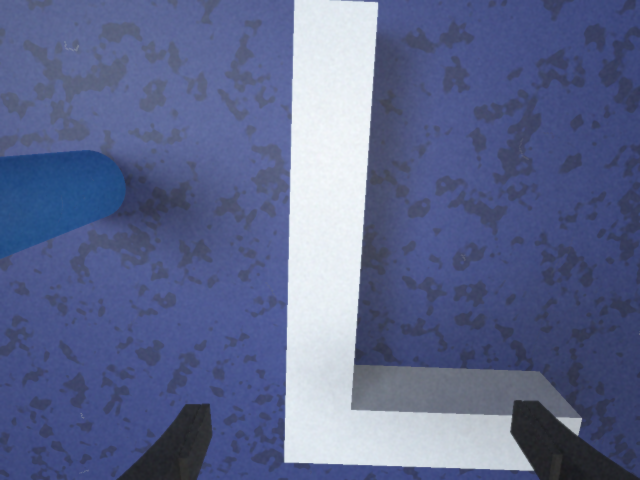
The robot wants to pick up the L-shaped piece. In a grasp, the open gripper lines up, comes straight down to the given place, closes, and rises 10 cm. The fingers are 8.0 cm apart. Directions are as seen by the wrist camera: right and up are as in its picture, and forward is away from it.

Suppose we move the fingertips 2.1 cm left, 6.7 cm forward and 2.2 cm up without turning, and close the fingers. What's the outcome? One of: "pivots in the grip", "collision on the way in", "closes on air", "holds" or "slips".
holds
